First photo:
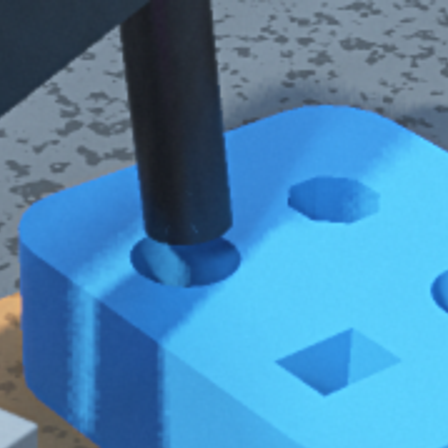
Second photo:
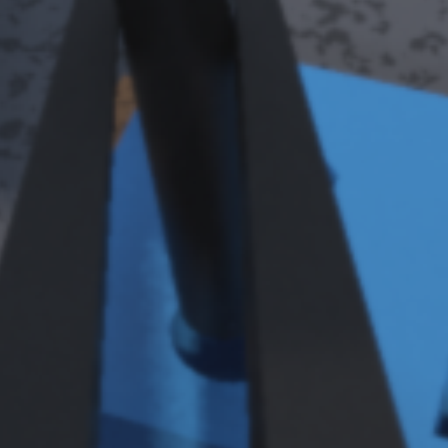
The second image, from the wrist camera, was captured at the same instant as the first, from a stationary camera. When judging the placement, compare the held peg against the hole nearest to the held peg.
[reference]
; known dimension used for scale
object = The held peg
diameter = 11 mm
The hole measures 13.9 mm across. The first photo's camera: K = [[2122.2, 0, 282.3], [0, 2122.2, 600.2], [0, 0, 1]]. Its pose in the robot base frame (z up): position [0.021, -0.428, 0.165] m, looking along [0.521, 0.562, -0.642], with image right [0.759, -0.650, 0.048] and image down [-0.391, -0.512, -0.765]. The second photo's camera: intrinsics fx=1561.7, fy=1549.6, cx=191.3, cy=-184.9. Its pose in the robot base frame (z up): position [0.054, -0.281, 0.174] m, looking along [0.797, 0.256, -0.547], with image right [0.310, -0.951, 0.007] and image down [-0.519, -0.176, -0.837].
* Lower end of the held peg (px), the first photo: (188, 224)
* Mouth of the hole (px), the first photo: (185, 257)
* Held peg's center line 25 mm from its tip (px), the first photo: (166, 30)
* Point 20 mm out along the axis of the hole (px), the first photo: (188, 110)
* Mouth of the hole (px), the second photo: (231, 331)
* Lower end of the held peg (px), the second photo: (226, 298)
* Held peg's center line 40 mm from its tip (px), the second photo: (178, 37)
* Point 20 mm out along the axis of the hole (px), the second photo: (235, 209)
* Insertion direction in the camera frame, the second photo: [-0.01, 0.84, 0.55]
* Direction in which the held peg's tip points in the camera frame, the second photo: [0.13, 0.82, 0.55]
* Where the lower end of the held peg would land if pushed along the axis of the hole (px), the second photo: (226, 320)
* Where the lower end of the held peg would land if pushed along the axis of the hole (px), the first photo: (188, 251)
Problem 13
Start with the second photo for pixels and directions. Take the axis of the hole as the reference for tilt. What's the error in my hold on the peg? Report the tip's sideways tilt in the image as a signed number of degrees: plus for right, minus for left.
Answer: 8°
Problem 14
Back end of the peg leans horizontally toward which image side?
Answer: Left
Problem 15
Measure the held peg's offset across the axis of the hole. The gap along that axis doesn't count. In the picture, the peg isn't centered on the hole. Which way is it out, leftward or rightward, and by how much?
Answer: Leftward, 0.6 mm
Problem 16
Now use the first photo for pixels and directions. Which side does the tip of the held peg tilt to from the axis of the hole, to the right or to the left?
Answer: Right
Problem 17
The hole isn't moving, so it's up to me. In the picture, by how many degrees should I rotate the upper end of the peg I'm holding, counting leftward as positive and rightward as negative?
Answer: -7°
